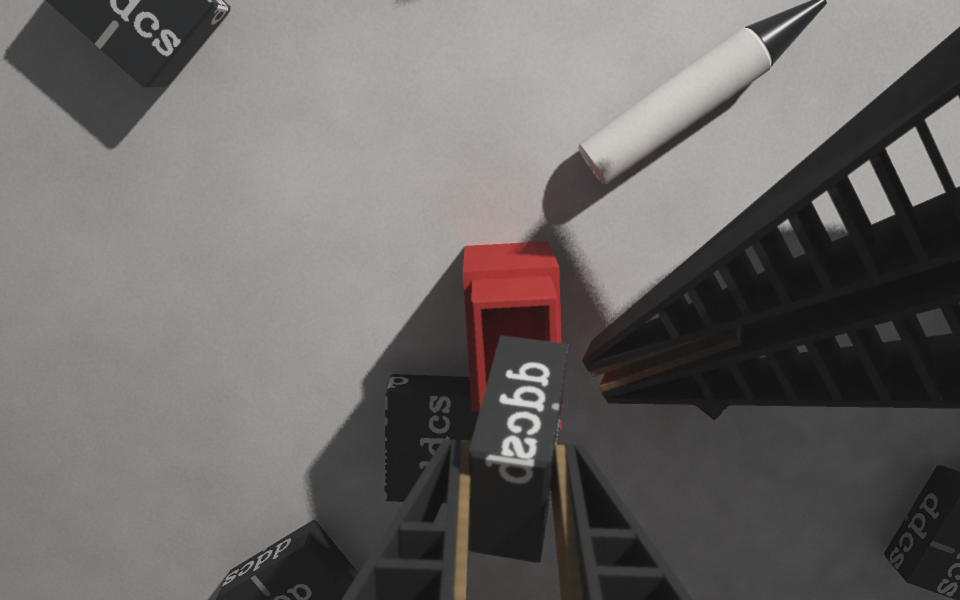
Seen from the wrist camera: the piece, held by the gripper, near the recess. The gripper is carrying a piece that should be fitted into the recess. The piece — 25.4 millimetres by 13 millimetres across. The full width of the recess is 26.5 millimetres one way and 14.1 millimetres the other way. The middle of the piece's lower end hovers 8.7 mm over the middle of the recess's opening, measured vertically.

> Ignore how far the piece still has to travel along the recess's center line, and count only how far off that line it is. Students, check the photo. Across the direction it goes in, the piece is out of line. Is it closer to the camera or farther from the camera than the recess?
Farther
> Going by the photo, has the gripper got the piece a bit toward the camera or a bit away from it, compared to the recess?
A bit away from the camera, 1.3 mm.
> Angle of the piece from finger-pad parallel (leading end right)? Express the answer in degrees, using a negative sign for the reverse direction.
10
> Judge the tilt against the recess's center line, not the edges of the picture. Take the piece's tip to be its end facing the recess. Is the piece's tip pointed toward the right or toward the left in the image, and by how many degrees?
Toward the right, 13°
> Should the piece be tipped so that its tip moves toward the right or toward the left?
Its tip should move toward the left.
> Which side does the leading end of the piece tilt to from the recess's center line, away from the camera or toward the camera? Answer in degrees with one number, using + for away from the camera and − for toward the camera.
-17
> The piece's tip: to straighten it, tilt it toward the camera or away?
Away, by 17°.
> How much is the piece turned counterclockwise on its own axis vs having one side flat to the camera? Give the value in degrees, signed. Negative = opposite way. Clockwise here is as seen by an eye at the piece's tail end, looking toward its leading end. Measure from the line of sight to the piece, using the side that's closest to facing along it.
6
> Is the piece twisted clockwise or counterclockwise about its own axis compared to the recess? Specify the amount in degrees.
clockwise, 6°
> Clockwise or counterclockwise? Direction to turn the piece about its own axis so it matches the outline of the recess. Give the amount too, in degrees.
counterclockwise, 6°
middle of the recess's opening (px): [517, 367]
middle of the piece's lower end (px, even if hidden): [531, 387]
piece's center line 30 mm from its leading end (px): [507, 503]
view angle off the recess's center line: 21°
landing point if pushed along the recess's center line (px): [528, 371]
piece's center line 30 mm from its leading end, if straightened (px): [542, 458]
